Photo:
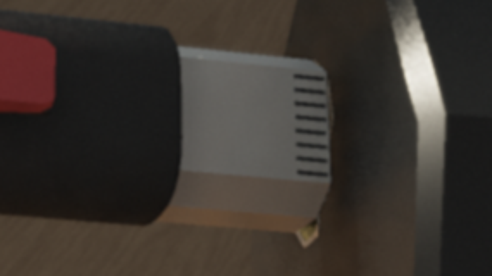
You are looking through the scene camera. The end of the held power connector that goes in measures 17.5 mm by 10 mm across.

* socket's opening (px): (314, 159)
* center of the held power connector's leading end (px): (312, 141)
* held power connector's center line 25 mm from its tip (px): (88, 120)
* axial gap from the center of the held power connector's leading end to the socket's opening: 2 mm
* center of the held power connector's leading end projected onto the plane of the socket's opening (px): (329, 142)
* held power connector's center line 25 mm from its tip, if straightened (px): (80, 125)
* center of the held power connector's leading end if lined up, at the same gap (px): (297, 158)

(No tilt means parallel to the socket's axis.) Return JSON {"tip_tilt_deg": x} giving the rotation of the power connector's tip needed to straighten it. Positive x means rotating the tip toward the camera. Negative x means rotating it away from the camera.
{"tip_tilt_deg": 8.6}

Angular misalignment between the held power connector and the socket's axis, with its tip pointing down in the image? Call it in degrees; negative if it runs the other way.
1.4

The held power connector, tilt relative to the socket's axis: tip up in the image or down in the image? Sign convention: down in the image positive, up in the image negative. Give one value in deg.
1.4

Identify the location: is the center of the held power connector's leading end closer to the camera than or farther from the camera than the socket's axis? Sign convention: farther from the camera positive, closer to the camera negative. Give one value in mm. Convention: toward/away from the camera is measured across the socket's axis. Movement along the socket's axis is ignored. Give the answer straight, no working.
-7

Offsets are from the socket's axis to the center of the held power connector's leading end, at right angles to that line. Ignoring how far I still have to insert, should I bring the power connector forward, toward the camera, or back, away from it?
I should bring it back.

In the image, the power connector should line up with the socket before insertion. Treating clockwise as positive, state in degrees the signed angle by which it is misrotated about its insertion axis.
-34.9°
